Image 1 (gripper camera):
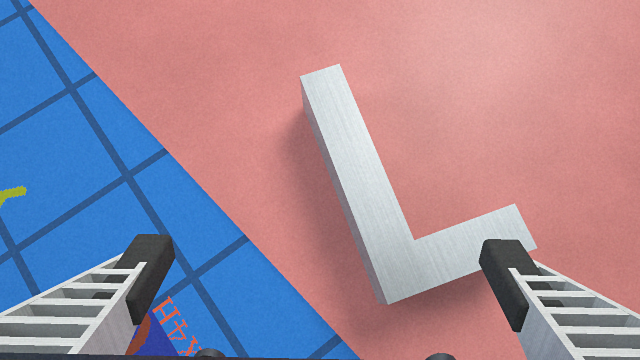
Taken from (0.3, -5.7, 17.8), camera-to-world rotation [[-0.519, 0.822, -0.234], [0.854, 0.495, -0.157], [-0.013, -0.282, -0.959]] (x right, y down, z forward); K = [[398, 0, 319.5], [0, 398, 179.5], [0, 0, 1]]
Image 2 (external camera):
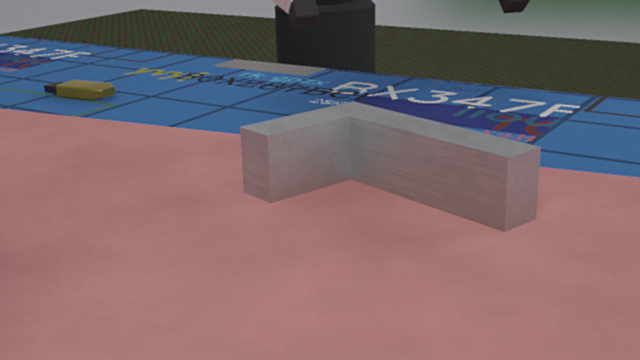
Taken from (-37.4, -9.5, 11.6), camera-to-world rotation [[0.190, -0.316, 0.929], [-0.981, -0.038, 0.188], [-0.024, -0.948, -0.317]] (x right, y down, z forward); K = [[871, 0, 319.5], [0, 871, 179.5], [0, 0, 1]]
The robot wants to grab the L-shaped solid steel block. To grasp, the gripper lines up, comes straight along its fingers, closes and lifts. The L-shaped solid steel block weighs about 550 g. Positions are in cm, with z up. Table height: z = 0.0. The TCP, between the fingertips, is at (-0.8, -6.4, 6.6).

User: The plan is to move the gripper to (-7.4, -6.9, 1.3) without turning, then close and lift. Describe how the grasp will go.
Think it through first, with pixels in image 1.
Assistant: Open fingertips: (296, 128) and (488, 130)
Their height above the table: 1.3 cm
Way in: clear.
The fingers overlap it by 2.3 cm from their tips.
Width at the pads: 1.8 cm
Once gripped, the pads press on it head-on.
Weight: about 550 g
Center of mass: (388, 201)
The pads can hold that.
Answer: It's held firmly, and lifts cleanly.
